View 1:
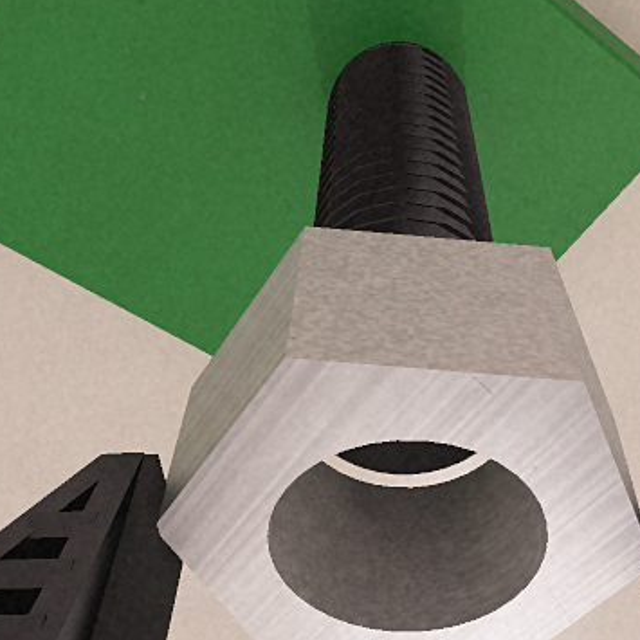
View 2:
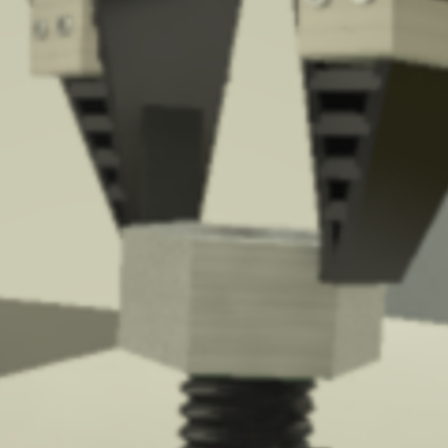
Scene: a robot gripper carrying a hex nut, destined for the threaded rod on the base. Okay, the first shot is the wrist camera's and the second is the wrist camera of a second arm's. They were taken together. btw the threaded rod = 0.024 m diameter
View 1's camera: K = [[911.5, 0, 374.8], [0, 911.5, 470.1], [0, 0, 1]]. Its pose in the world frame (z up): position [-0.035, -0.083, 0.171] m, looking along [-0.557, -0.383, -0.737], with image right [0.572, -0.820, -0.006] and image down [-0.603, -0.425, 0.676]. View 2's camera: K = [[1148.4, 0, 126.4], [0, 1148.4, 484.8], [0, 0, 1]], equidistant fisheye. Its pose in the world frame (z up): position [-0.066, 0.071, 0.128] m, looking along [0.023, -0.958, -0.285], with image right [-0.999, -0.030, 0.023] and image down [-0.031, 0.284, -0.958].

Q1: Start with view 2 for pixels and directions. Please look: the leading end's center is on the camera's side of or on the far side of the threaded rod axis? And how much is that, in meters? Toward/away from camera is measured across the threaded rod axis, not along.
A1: Far side, 0.0001 m
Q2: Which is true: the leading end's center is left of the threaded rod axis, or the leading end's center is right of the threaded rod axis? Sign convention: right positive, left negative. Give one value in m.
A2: +0.0002
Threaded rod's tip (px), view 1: (405,398)
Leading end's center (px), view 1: (405,402)
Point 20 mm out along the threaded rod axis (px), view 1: (410,537)
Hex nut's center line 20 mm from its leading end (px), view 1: (407,542)
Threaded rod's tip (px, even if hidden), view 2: (249,356)
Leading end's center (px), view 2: (250,354)
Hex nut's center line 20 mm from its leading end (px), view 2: (256,235)
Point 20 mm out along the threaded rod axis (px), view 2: (254,237)
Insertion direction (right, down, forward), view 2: [-0.02, 0.96, 0.29]
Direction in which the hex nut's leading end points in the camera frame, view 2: [-0.03, 0.96, 0.29]
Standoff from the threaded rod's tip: 0.0004 m
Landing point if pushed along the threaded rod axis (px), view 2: (250,356)
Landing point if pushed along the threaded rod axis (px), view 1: (405,399)
